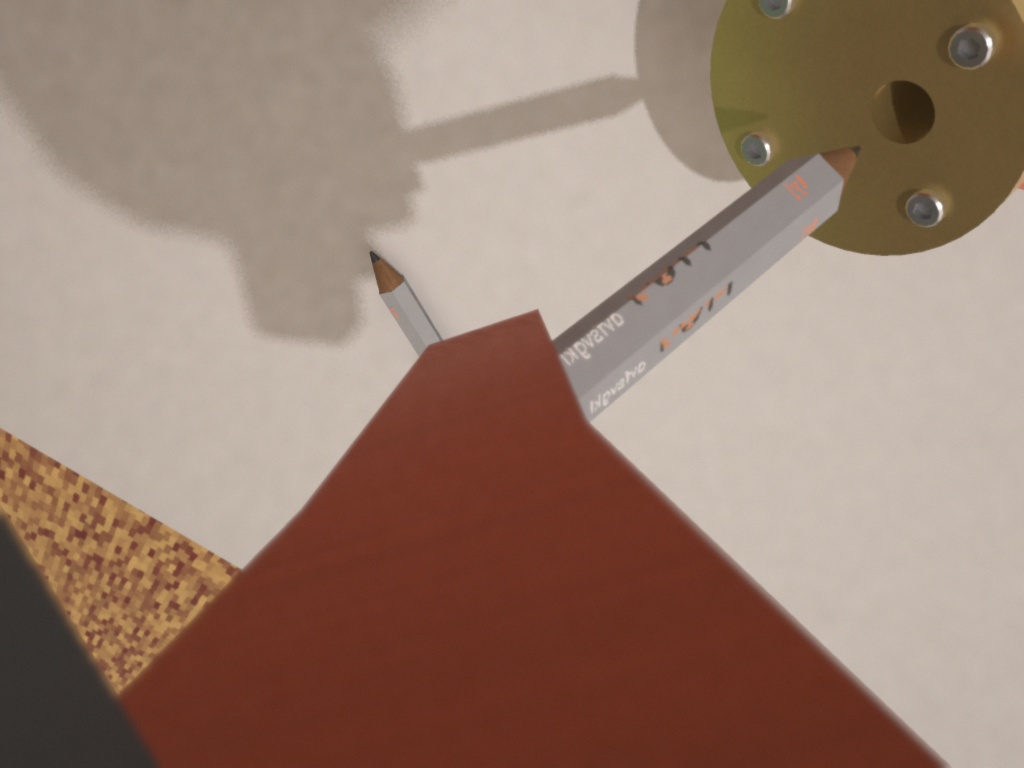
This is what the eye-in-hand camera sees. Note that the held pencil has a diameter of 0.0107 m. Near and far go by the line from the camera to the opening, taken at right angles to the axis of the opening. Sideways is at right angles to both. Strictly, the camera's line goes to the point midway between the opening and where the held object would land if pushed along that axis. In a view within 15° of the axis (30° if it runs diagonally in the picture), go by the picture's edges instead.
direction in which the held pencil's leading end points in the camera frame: [0.69, -0.54, 0.48]
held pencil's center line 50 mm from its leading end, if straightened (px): (666, 303)
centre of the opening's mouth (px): (902, 112)
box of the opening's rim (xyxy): [870, 80, 934, 143]
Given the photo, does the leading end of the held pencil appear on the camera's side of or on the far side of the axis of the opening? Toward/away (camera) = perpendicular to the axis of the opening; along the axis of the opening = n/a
camera's side
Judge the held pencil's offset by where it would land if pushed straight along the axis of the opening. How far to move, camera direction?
2.8 mm away from the camera.
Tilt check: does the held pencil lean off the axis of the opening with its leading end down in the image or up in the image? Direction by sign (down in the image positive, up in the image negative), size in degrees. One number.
0
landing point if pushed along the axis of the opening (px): (914, 102)
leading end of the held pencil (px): (857, 148)
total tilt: 0°
